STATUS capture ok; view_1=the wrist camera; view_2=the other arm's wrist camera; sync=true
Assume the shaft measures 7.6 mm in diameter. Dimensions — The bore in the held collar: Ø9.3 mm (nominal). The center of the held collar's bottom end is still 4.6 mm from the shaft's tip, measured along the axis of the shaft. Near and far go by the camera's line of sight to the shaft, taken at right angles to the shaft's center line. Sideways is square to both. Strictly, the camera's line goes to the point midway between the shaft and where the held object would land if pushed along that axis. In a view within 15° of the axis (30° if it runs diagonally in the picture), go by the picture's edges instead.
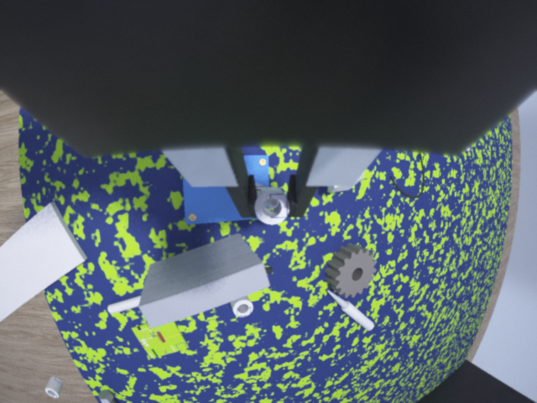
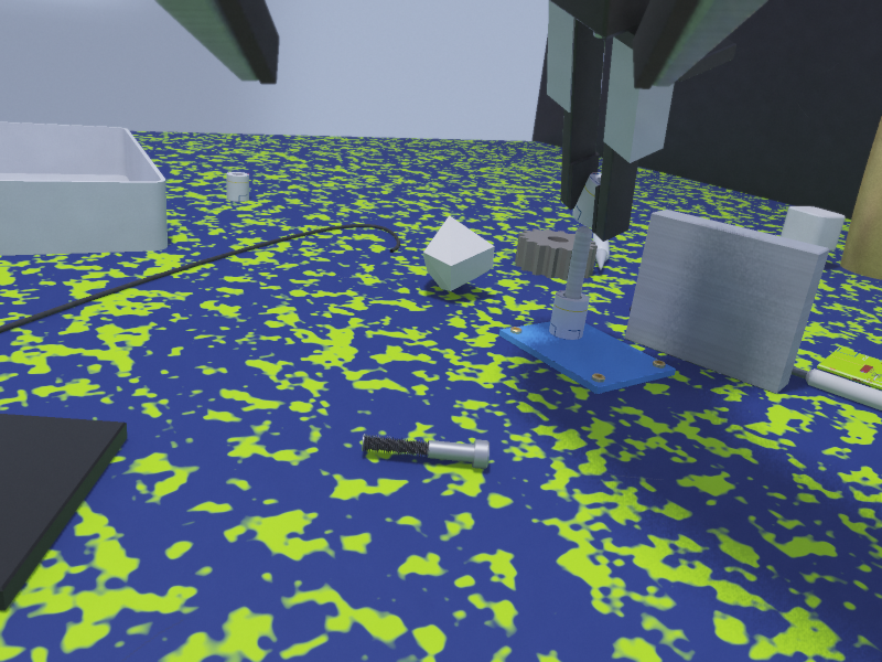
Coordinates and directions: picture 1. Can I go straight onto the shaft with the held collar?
Not yet. Swing the held collar's rear end 7.8° up in the image and 18.5° away from the camera, pivoting on its leading end. Move the held collar 3.4 mm away from the camera. Then push it straight on.
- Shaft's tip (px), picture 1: (274, 202)
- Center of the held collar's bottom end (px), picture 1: (272, 201)
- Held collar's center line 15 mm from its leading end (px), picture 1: (272, 206)
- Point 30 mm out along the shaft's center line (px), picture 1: (296, 211)
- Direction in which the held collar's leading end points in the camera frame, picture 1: [0.03, -0.15, 0.99]
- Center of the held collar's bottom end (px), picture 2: (589, 219)
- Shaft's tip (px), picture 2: (585, 227)
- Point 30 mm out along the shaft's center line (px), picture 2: (596, 162)
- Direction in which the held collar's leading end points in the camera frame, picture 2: [-0.29, 0.75, 0.60]
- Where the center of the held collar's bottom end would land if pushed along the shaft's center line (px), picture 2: (587, 229)
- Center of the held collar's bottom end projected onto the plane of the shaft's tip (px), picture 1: (269, 200)
